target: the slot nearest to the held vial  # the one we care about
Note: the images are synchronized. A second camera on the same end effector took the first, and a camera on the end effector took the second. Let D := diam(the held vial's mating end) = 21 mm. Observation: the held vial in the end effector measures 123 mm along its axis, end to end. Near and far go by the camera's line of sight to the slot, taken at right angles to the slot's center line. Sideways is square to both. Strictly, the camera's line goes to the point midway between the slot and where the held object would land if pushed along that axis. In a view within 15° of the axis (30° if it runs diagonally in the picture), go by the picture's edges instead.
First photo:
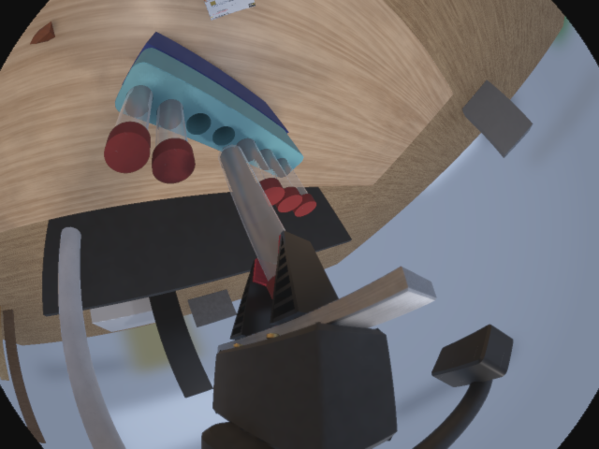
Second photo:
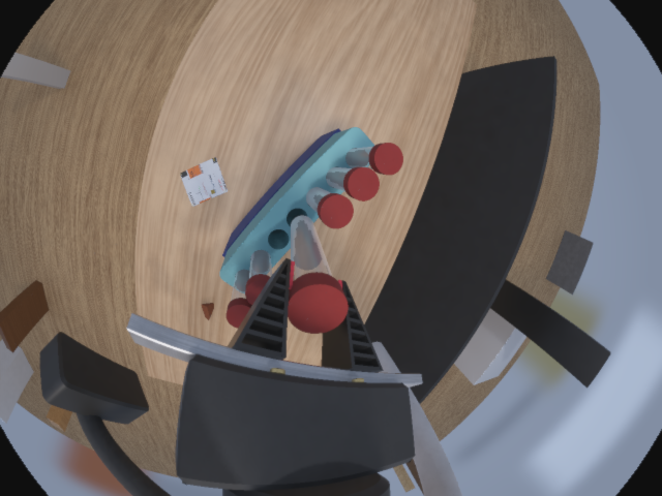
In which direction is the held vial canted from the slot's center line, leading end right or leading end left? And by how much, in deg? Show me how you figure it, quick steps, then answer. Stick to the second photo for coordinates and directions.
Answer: Leading end at (302, 226)
50 mm back along its center line: (305, 246)
If it were straight, that would be at (313, 246)
The difference has a component of 7.3 px left
At about 1.45 px/mm, that's 7.3 / 1.45 = 5.0 mm
Its tail end leans asin(5.0 / 50) = 6° that way, so its leading end points right
Final answer: Right, 6 degrees

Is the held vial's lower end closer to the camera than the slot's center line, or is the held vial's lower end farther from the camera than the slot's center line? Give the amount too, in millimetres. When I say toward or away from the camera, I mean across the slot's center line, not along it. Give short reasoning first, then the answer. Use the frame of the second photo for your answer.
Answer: The second photo: leading end at (302, 226), slot at (297, 218)
The first photo: leading end at (230, 154), slot at (223, 136)
Let g be the gap along the axis, d the offset away from the second photo's camera, and s the offset to the right in the second photo
s ≈ 0.2 mm
In the second photo it looks 8.4 mm out along the axis: 0.27 g + 0.96 d = 8.4
In the first photo it looks 16.8 mm out along the axis: 0.6 g + 0.24 d + 0.76 s = 16.8
Solving: g = 27.3 mm, d = 1.1 mm
Final answer: Farther, 1.1 mm
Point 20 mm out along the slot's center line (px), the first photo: (228, 148)
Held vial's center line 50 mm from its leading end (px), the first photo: (248, 194)
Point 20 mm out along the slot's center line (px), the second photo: (300, 223)
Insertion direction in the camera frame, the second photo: [-0.28, -0.36, 0.89]
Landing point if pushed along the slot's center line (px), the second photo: (297, 219)
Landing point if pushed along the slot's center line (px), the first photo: (223, 136)
